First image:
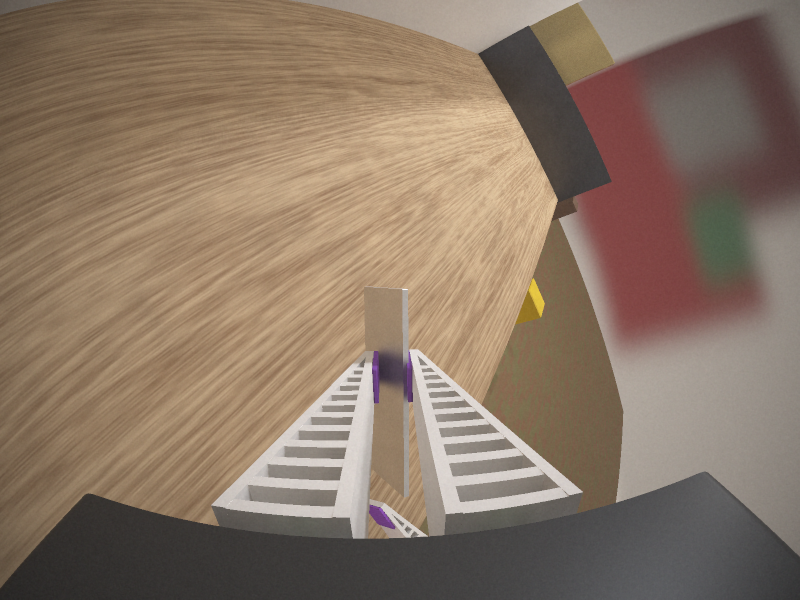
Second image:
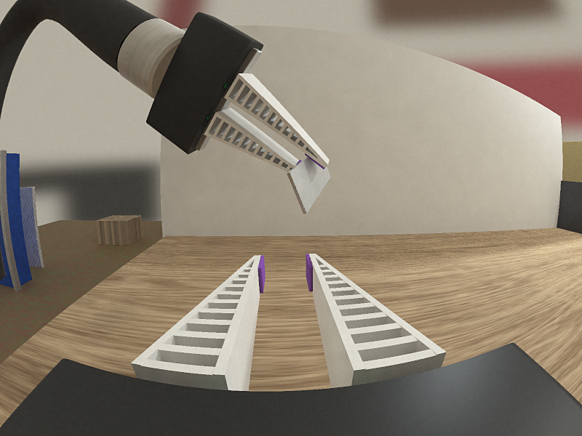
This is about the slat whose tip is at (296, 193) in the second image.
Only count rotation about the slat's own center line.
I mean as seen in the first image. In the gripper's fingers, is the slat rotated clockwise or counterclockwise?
counterclockwise
